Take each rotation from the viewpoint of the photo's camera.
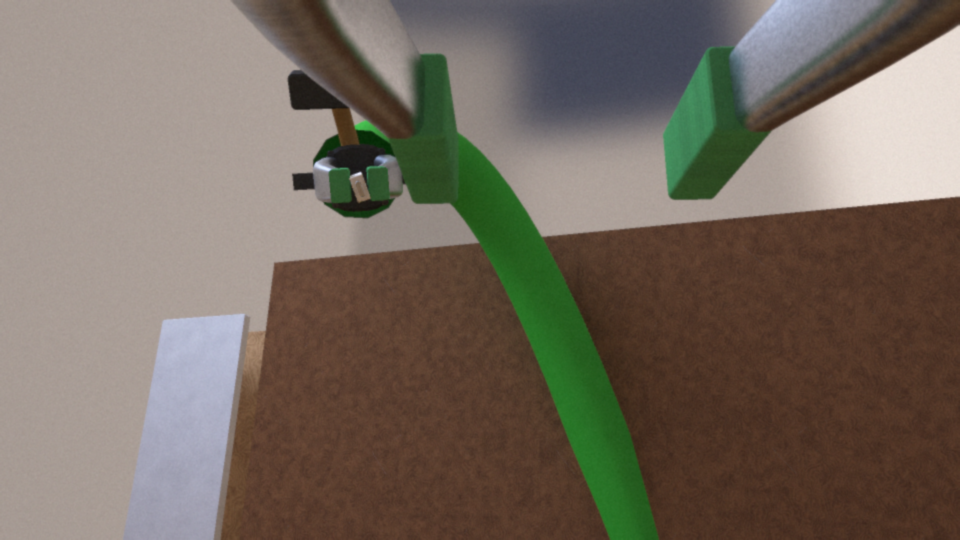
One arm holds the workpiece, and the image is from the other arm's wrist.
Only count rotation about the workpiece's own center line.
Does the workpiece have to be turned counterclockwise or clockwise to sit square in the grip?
clockwise

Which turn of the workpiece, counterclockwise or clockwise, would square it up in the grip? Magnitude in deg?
clockwise, 15.6°

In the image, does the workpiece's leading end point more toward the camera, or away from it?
toward
